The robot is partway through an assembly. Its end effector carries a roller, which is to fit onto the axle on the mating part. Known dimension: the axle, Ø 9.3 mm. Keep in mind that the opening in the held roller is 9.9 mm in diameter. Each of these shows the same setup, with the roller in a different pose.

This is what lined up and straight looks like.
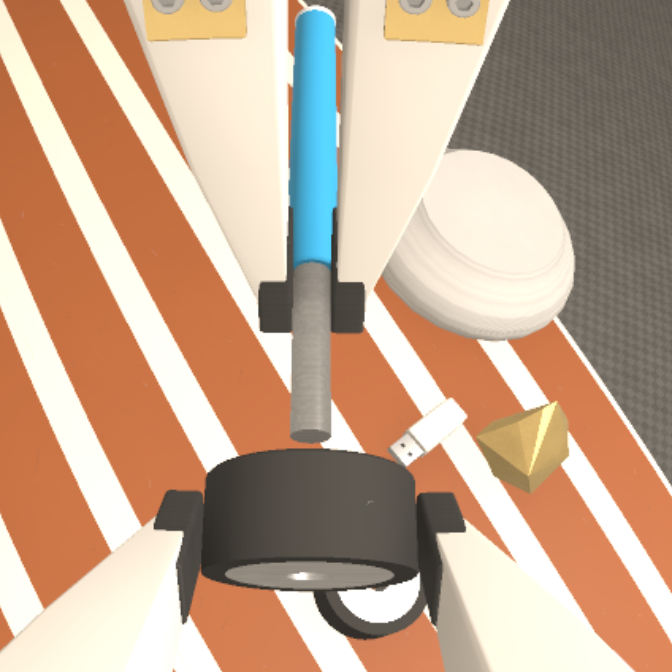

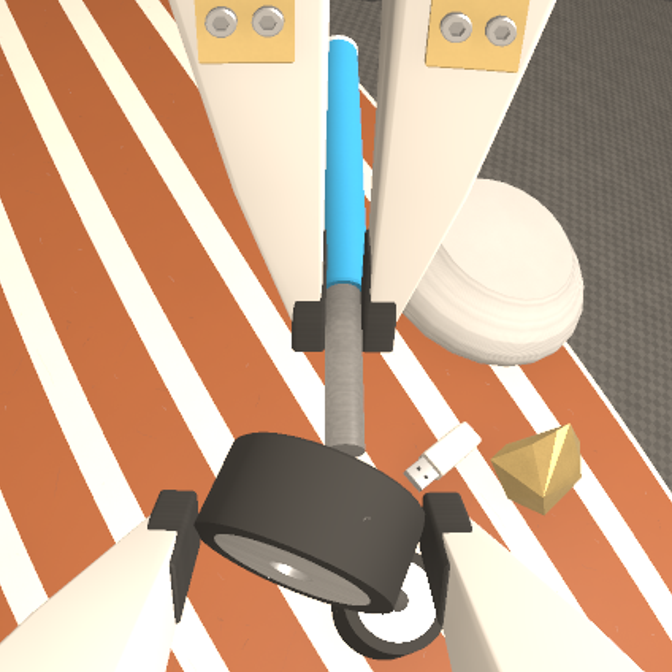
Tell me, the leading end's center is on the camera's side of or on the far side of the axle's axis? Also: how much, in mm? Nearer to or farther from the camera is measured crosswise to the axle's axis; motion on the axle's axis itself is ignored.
Camera's side, 4 mm
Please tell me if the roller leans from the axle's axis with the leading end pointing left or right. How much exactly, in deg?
Right, 21.8°

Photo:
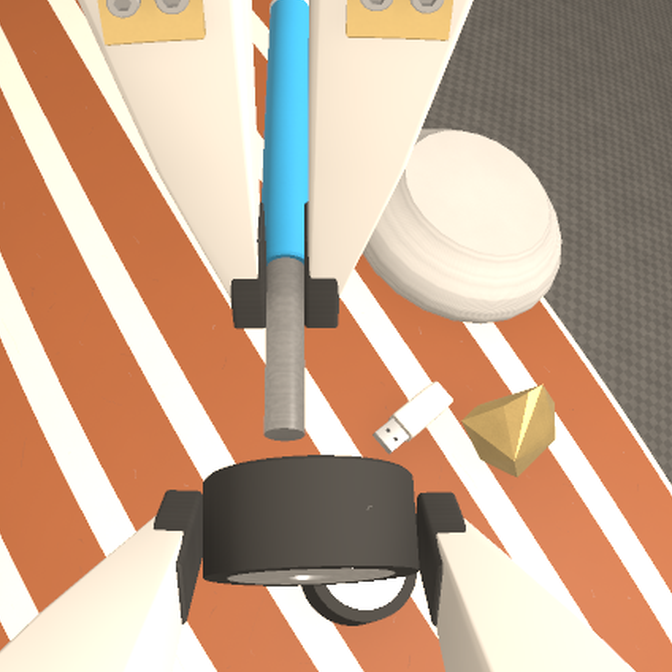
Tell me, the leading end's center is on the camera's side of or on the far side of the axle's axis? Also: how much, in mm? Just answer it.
0 mm
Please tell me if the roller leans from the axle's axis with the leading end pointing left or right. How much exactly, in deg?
Left, 1.4°

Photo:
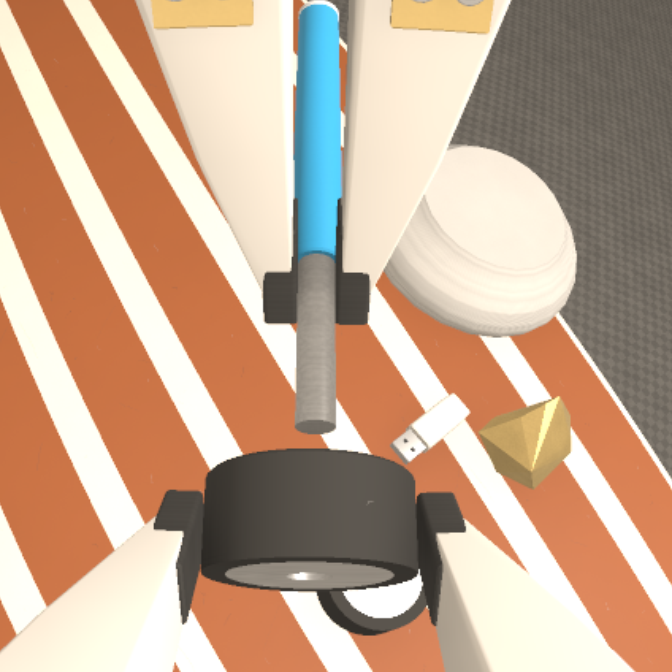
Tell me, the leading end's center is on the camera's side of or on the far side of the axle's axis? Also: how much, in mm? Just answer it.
Far side, 1 mm
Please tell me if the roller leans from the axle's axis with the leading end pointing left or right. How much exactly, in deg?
0.0°

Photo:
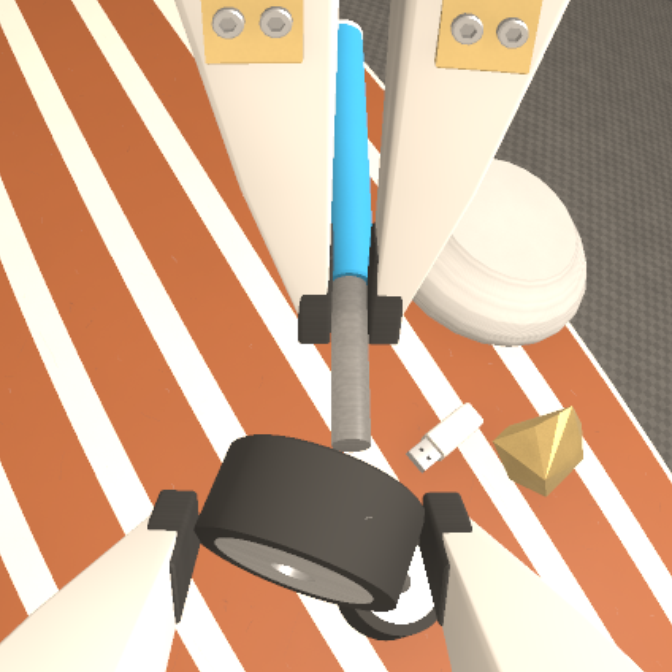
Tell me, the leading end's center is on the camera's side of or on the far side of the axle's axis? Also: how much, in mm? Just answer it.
Camera's side, 6 mm
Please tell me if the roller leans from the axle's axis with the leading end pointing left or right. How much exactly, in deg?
Right, 19.5°

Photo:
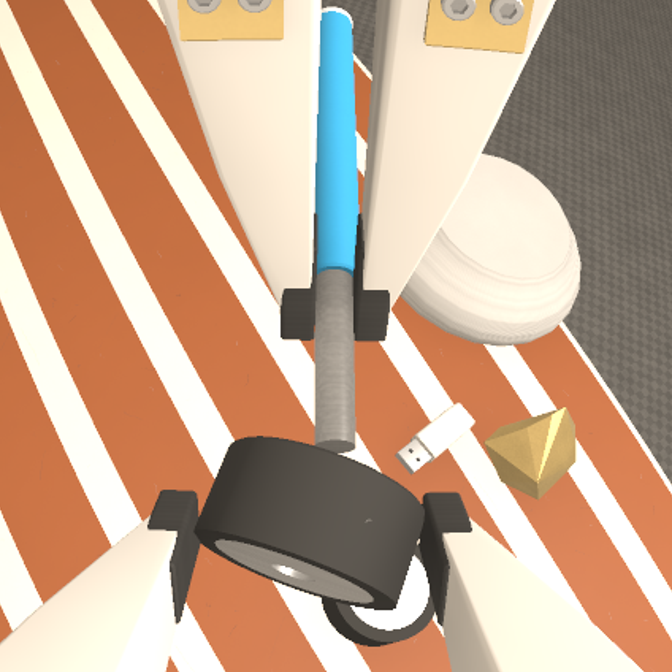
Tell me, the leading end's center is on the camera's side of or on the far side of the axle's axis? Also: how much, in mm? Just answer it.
Far side, 2 mm
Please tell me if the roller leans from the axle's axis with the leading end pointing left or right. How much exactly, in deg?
Right, 19.3°

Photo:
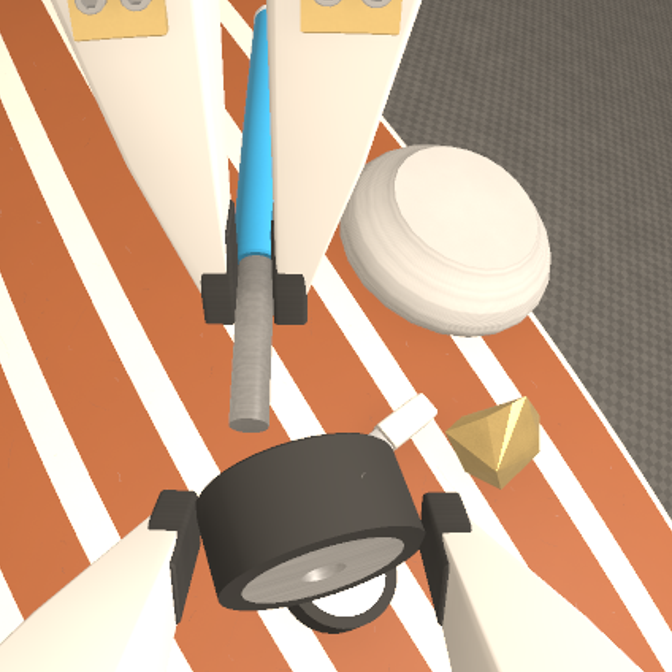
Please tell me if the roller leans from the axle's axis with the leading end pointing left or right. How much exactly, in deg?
Left, 17.0°

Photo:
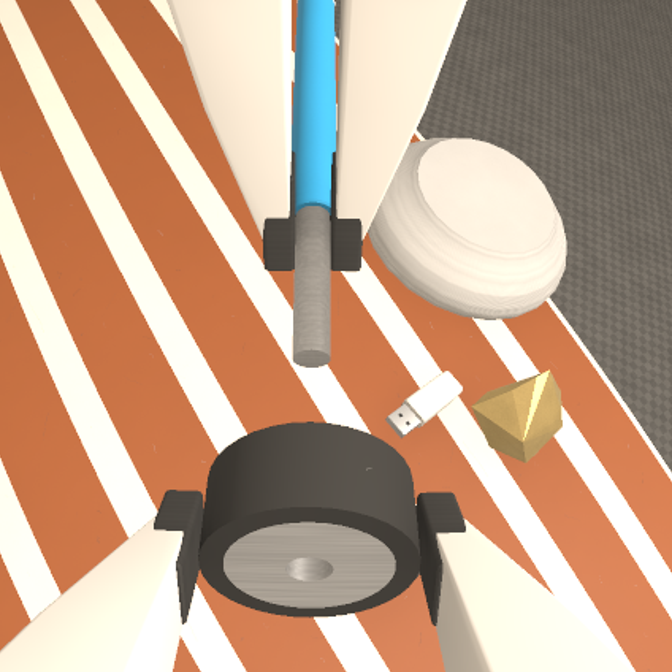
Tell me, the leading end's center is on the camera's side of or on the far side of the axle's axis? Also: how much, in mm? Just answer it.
Far side, 1 mm
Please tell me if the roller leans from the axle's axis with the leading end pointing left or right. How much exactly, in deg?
Right, 0.2°
